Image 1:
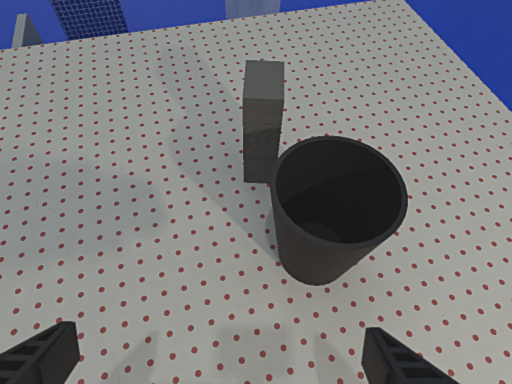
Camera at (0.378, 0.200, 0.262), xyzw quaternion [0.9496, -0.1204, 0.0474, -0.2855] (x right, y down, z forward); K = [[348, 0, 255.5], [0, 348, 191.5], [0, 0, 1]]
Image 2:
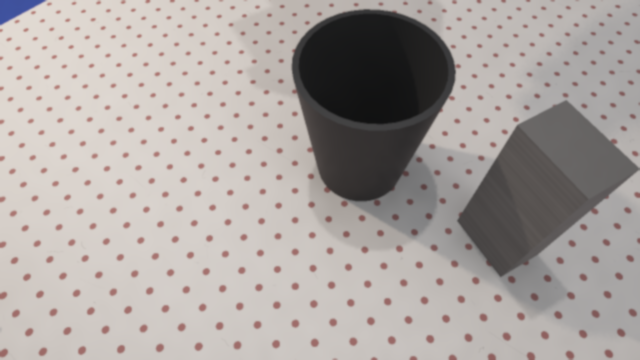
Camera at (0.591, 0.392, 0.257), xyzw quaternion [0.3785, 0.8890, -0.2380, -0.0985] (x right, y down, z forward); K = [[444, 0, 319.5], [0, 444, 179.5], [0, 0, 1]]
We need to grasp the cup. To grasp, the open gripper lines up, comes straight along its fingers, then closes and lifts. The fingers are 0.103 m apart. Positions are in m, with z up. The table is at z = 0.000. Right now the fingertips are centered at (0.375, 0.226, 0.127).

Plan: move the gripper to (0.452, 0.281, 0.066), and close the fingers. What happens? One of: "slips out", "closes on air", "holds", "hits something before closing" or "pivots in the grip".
holds

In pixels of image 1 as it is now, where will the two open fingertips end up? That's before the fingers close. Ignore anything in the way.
(249, 235) and (413, 238)

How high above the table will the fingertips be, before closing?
0.066 m

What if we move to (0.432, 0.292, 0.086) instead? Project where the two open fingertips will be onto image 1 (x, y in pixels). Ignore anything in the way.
(211, 211) and (386, 215)

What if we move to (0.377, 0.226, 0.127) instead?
(86, 338) and (369, 343)

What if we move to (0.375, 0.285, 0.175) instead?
(22, 129) and (330, 137)

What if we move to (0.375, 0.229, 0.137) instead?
(66, 325) and (367, 330)

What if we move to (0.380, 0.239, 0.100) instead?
(114, 319) and (344, 323)

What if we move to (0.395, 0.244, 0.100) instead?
(148, 300) and (371, 305)

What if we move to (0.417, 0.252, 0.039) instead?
(205, 308) and (369, 311)
